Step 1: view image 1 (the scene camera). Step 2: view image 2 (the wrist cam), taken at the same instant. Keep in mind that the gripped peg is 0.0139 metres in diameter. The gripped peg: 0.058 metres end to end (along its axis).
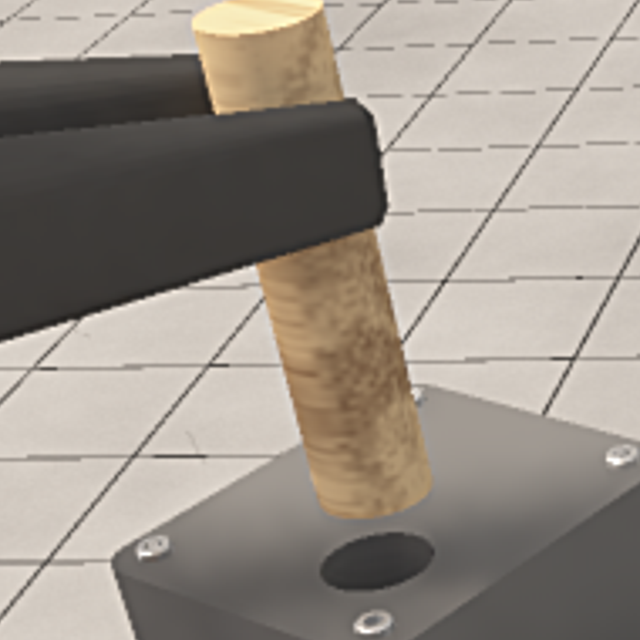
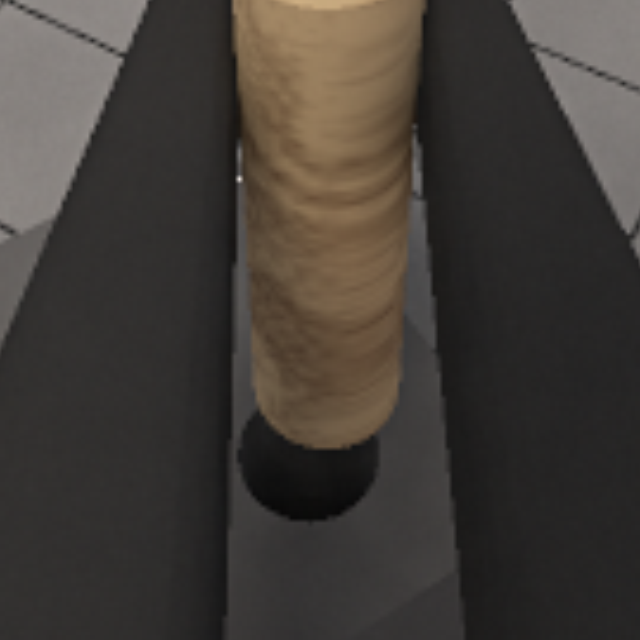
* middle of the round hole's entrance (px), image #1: [377, 561]
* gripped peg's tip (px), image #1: [375, 490]
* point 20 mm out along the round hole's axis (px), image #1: [340, 417]
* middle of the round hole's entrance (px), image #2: [308, 452]
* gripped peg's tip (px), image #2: [326, 381]
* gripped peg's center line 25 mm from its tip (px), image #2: [327, 223]
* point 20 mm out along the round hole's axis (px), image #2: [307, 341]
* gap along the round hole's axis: 10 mm
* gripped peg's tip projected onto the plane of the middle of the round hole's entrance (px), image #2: [326, 436]
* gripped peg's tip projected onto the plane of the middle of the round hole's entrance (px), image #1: [394, 563]
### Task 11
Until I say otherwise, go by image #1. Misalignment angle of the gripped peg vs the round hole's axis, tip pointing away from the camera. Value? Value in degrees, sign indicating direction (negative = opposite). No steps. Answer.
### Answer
0.0
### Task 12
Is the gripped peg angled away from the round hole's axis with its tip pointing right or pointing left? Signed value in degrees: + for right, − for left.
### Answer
0.0
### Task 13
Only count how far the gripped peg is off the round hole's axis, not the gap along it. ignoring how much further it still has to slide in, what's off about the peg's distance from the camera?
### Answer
it's too close
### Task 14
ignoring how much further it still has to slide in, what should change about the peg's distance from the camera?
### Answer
make it farther
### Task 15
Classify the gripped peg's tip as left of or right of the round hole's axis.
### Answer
right
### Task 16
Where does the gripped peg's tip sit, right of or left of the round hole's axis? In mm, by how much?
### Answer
2 mm right
